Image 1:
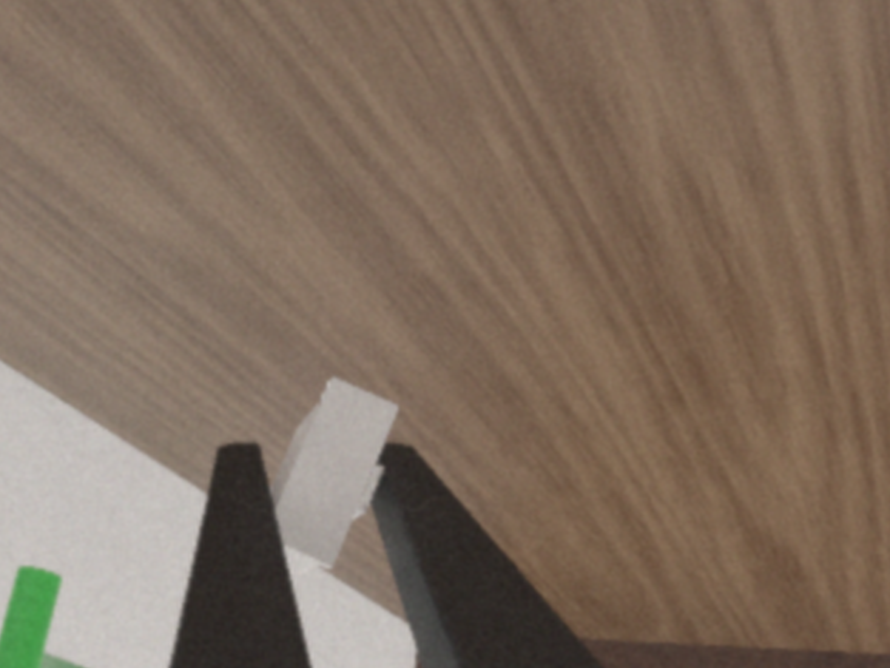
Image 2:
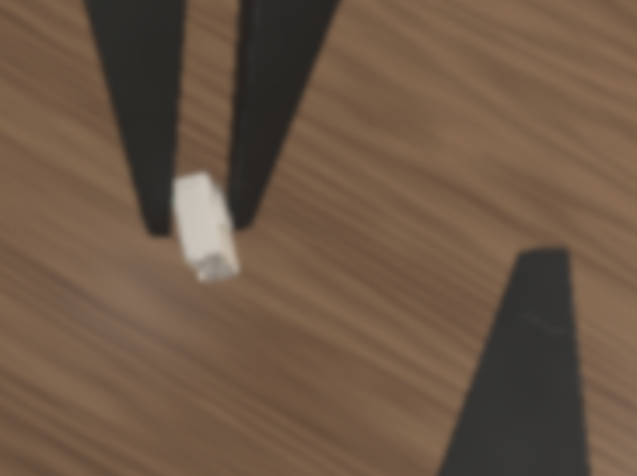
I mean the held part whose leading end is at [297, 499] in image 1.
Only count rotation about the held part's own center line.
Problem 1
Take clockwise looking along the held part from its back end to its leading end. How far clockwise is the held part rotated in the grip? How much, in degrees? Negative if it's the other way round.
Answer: 25
